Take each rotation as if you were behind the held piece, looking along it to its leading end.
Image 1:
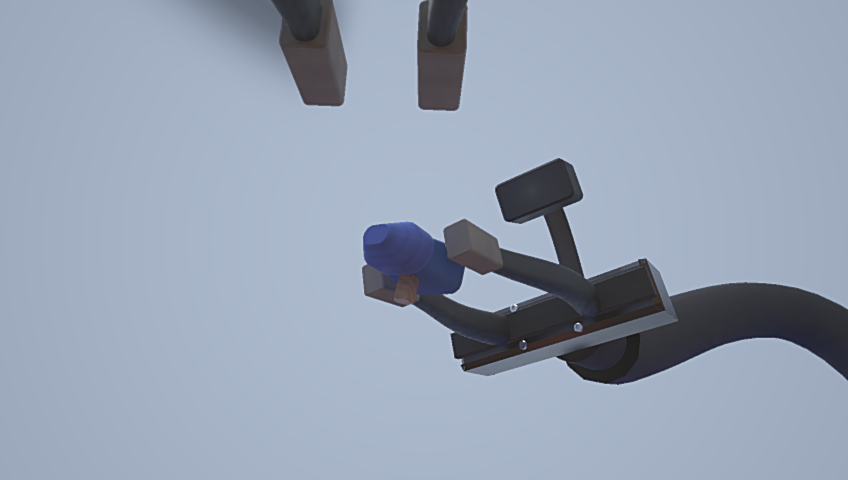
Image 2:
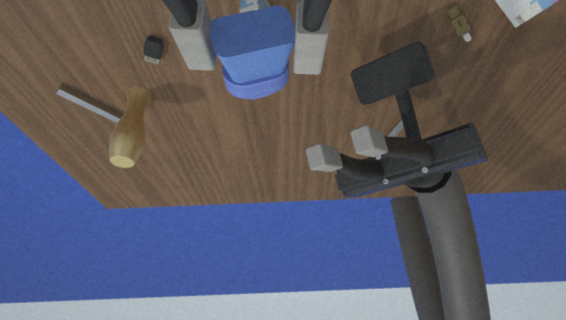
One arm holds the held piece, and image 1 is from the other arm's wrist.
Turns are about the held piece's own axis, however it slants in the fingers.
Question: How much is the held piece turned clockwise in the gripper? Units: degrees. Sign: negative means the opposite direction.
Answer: -19.3
